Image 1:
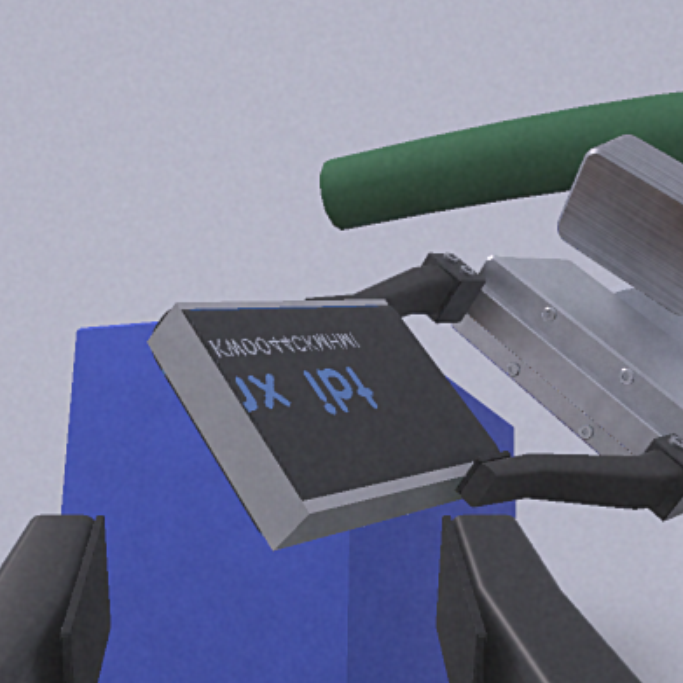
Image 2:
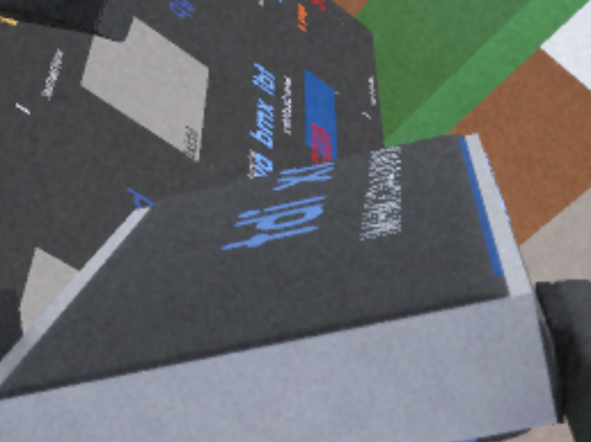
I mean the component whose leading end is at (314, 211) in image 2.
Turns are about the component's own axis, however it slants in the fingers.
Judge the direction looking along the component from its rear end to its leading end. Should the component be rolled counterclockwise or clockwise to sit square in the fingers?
clockwise
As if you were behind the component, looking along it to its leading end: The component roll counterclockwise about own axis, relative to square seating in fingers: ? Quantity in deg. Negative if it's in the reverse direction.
12
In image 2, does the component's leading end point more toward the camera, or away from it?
away
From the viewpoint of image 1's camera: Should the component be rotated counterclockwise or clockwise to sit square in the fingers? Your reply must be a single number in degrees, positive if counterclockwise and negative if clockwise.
12
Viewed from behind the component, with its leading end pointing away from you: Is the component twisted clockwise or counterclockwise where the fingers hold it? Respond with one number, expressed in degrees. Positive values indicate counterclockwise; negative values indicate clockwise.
12
